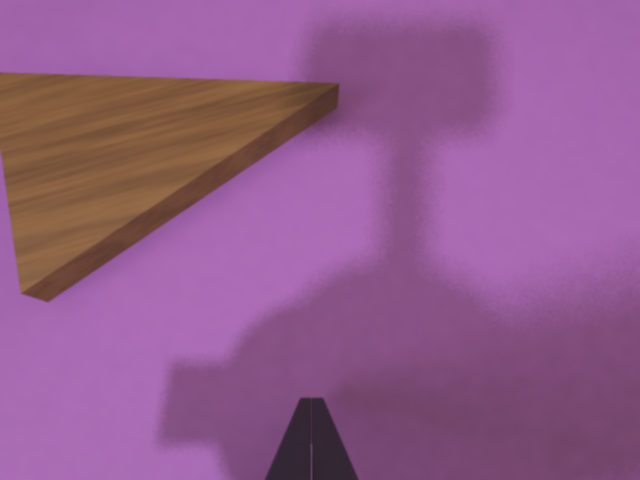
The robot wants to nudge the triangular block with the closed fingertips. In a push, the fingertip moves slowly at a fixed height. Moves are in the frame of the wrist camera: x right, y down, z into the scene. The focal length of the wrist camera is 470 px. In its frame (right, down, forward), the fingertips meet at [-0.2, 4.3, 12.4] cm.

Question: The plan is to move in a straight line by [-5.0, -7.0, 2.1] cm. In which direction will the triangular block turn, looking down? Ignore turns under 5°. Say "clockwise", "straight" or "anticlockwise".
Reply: anticlockwise

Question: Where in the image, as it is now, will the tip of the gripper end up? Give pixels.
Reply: [150, 154]

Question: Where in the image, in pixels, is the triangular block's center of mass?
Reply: [130, 153]

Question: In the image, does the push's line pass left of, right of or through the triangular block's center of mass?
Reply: Right of it
